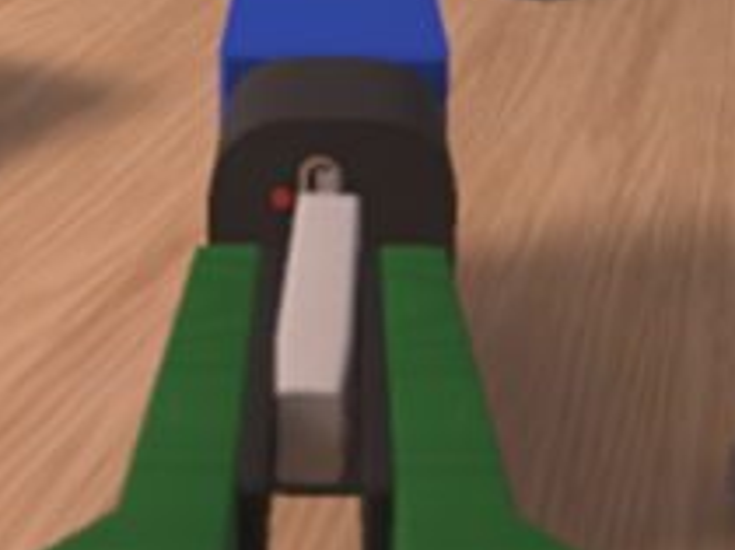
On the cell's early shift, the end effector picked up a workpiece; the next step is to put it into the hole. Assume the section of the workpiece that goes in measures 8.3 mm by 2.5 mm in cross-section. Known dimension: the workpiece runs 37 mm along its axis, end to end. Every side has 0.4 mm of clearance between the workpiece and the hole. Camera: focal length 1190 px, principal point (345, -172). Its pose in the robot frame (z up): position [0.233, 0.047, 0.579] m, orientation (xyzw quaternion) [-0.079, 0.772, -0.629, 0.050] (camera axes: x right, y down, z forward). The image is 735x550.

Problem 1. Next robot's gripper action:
Tilt the workpiece's back end 3° right, pivoting on its leading end. Shift the workpiece 1.4 mm left and 3.6 mm away from the camera. Then guide it straight in.
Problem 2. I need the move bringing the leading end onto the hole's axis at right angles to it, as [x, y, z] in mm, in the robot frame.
[1.4, 0.3, -3.6]
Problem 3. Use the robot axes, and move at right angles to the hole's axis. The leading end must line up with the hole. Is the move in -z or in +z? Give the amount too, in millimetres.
3.6 mm -z
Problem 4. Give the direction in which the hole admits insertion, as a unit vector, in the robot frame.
[0.19, -0.98, 0.00]
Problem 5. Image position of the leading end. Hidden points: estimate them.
(332, 203)
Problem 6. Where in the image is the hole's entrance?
(319, 198)
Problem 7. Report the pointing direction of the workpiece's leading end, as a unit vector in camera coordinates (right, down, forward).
[0.04, -0.20, 0.98]
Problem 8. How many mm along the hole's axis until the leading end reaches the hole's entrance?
7.7 mm
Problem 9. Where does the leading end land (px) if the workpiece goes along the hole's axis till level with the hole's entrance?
(332, 170)
